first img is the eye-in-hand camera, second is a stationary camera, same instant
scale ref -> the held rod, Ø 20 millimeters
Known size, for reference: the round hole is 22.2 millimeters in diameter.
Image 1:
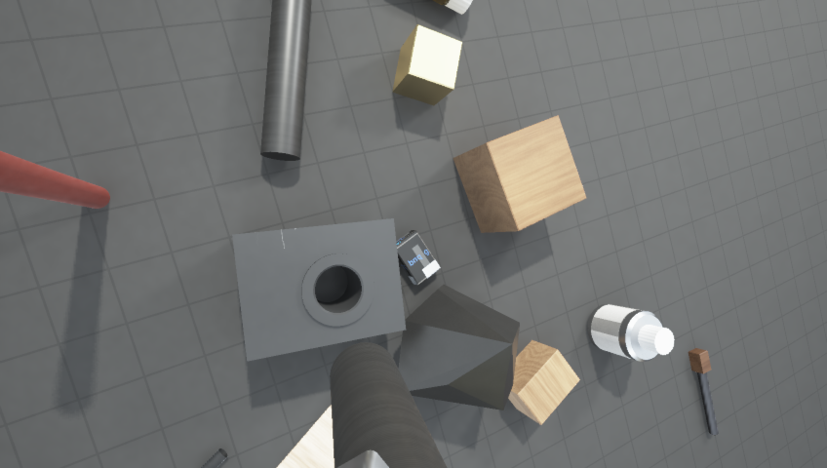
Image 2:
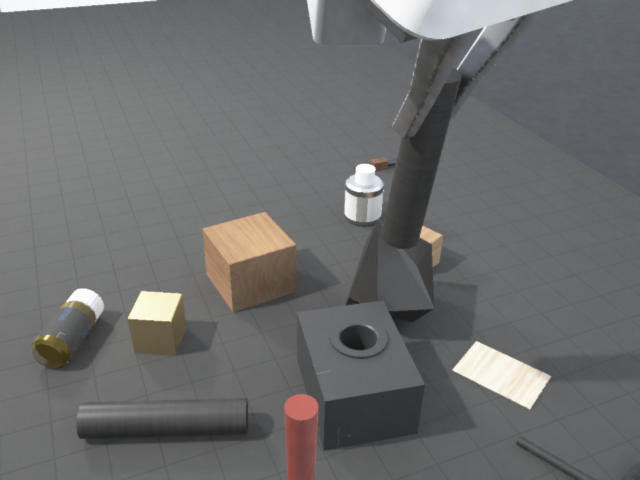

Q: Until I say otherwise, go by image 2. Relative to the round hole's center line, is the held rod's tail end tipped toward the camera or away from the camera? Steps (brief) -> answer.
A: If it were straight, the held rod would be seen about 57° from end-on
It's seen about 52° from end-on
Its tail end leans 57 - 52 = 5° toward the camera, so its leading end points away from the camera
Answer: toward
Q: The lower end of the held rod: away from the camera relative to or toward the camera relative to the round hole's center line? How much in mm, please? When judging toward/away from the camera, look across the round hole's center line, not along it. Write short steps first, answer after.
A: Leading end at [399, 236], round hole at [358, 336]
Gap along the axis ≈ 72.4 mm
Pushed straight in, it lands at [389, 339]
Its miss has a component of 0.1 px toward the camera
Scale that way ≈ 1.15 px/mm
Offset = 0.1 / 1.15 = 0.1 mm
Answer: 0.1 mm toward
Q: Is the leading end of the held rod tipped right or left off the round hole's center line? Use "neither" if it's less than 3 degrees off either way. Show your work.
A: Leading end at [399, 236]
50 mm back along its center line: [418, 156]
If it were straight, that would be at [408, 150]
The difference has a component of 10.1 px right
At about 2.1 px/mm, that's 10.1 / 2.1 = 4.8 mm
Its tail end leans asin(4.8 / 50) = 6° that way, so its leading end points left
Answer: left
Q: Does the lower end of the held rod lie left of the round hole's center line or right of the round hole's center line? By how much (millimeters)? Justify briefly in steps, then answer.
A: Leading end at [399, 236], round hole at [358, 336]
Gap along the axis ≈ 72.4 mm
Pushed straight in, it lands at [389, 339]
Its miss has a component of 30.8 px right
Scale that way ≈ 1.7 px/mm
Offset = 30.8 / 1.7 = 18.1 mm
Answer: 18.1 mm right
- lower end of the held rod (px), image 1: [363, 375]
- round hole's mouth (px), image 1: [339, 289]
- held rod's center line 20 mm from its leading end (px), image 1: [371, 405]
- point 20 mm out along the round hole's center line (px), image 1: [346, 294]
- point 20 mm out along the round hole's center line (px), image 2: [360, 310]
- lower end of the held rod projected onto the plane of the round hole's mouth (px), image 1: [329, 327]
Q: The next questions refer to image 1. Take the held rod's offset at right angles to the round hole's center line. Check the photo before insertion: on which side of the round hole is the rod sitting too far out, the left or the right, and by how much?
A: The left, 4.4 mm
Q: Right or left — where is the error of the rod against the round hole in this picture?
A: Left
